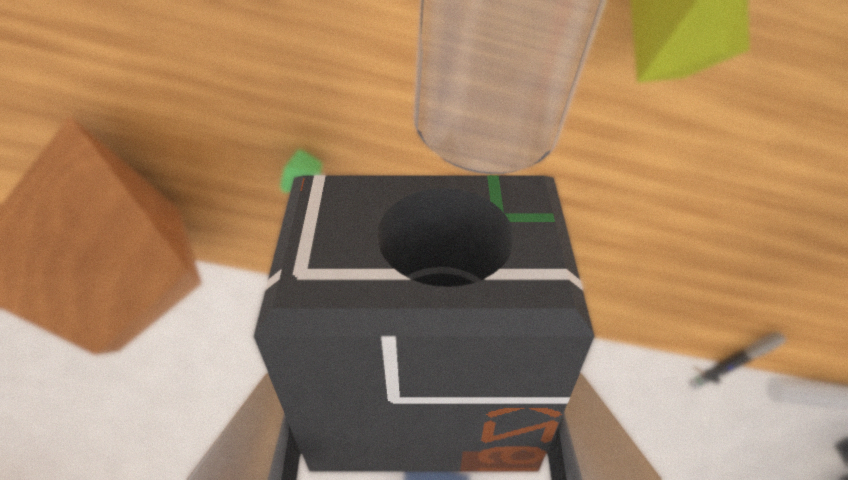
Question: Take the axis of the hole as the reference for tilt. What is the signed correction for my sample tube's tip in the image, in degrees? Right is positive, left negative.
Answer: 4°
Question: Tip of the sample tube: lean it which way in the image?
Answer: Right
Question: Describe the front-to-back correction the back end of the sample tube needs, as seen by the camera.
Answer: Leaning away from the camera
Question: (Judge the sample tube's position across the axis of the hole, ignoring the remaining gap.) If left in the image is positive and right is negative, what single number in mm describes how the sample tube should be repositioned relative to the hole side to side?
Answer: +3.4 mm
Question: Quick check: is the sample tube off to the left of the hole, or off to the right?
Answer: It's off to the right.
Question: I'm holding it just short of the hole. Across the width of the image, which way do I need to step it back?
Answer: To the left.
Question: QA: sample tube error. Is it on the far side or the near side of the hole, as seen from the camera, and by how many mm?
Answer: Far side, 4.3 mm
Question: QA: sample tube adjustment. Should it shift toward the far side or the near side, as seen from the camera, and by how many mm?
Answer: Near side, 4.3 mm
